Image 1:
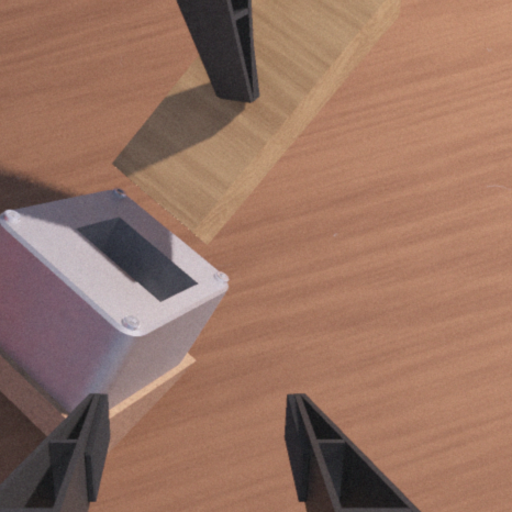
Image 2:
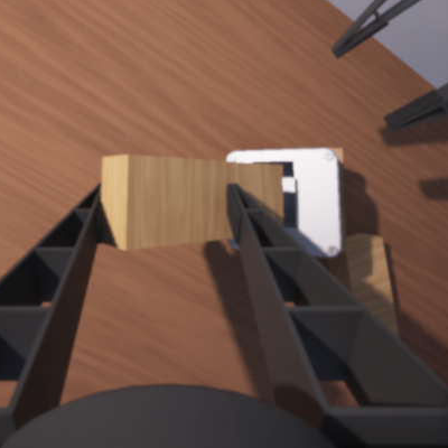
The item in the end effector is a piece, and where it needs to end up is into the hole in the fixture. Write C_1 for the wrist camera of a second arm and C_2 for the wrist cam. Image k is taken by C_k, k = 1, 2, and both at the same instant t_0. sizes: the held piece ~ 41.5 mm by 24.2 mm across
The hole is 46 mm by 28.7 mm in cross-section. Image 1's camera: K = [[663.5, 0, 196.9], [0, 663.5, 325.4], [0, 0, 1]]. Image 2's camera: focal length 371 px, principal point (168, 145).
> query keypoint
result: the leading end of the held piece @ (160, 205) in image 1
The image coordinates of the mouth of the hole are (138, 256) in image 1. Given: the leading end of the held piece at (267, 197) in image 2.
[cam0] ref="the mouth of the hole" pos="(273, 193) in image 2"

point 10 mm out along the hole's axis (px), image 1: (148, 237)
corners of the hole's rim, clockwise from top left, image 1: (75, 228), (119, 216), (198, 283), (160, 302)
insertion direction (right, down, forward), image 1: [-0.45, 0.71, 0.54]
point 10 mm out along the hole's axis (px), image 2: (271, 194)
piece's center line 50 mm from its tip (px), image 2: (210, 198)
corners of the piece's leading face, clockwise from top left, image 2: (252, 165), (282, 164), (284, 232), (252, 228)
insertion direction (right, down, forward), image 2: [0.42, 0.08, 0.90]
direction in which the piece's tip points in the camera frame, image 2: [0.80, 0.07, 0.60]
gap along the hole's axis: 24.1 mm
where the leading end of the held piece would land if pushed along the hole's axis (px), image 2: (273, 196)
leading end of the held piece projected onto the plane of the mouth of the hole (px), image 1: (135, 254)
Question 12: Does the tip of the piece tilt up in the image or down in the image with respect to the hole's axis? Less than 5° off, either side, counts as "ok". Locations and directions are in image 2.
ok
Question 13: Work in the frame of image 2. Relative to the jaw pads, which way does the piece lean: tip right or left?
right
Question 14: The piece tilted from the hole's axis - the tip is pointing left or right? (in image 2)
right
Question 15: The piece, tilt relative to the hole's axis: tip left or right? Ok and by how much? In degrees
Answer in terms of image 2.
right, 28°
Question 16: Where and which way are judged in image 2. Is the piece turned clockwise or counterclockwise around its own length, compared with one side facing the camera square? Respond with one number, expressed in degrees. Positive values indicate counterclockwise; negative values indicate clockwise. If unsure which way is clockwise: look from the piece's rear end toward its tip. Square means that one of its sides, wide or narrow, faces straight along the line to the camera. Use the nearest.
-3
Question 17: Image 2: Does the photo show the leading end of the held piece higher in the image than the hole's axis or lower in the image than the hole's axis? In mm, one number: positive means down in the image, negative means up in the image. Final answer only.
+1.7
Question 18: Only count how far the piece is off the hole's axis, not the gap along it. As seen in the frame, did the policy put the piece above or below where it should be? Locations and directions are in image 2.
Below
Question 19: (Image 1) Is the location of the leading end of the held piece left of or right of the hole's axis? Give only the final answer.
left
